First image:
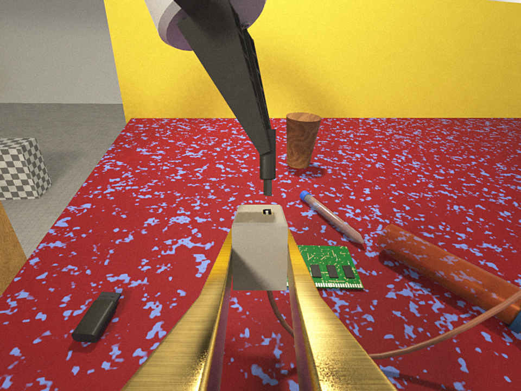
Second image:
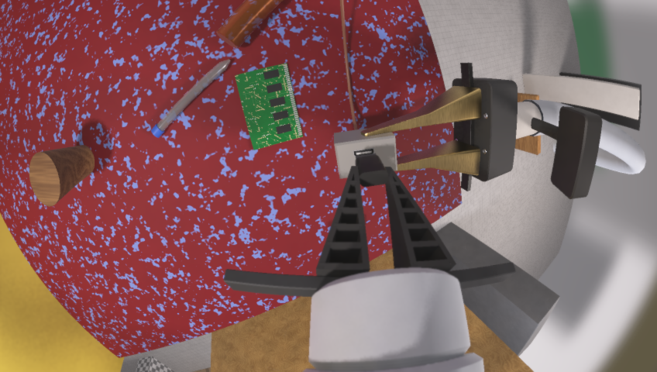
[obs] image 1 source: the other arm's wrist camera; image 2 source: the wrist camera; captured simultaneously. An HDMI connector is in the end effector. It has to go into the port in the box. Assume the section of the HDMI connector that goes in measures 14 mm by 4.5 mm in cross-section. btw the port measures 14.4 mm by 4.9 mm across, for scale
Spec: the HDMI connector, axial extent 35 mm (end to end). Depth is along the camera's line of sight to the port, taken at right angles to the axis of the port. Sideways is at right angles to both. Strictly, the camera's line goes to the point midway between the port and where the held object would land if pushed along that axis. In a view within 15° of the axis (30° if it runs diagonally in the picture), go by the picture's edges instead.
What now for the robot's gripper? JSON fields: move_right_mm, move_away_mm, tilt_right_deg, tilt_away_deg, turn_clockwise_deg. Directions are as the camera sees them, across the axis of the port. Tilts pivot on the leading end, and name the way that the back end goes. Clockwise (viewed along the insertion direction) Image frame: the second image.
{"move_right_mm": 0.0, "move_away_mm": 0.2, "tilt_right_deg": 0, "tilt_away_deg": 0, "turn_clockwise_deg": 0}
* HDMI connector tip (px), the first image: (267, 193)
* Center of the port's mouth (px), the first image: (267, 211)
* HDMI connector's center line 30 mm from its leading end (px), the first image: (267, 139)
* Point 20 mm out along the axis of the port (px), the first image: (267, 177)
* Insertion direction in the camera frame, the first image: [0.00, 0.98, 0.18]
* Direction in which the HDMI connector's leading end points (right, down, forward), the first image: [0.00, 0.98, 0.18]
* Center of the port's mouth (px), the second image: (364, 153)
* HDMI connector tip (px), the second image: (365, 157)
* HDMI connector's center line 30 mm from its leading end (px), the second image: (372, 174)
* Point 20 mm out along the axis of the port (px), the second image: (367, 162)
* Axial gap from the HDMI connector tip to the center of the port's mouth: 0.010 m
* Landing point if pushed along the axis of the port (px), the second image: (363, 152)
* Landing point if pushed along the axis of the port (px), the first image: (267, 211)
